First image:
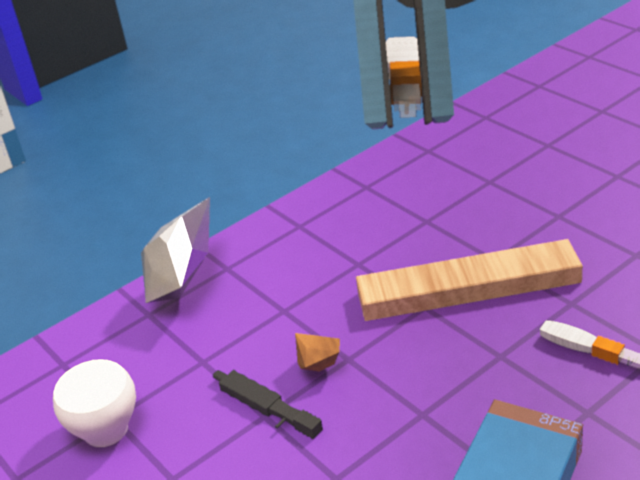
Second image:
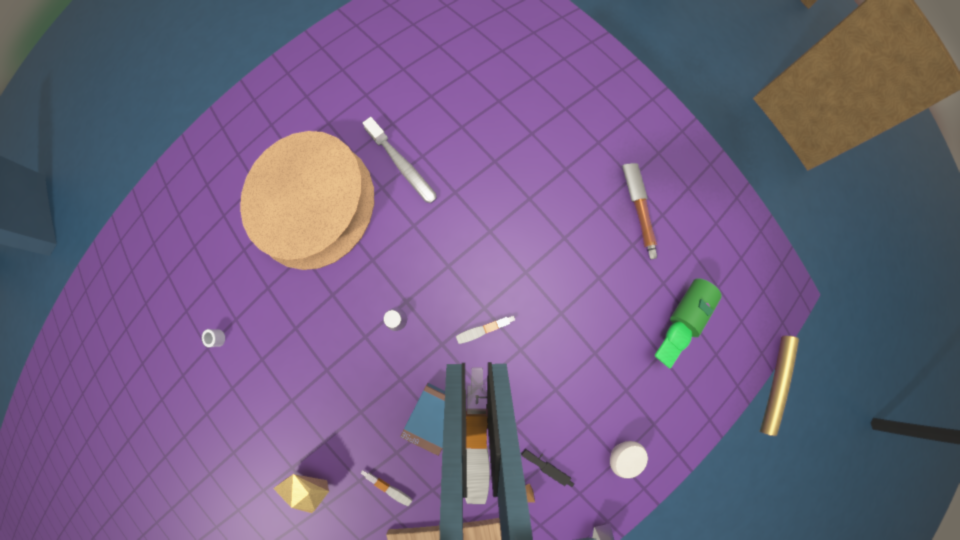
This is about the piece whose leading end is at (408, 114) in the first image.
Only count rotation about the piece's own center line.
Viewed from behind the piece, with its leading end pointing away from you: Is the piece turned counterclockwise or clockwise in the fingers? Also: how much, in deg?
counterclockwise, 3.5 deg
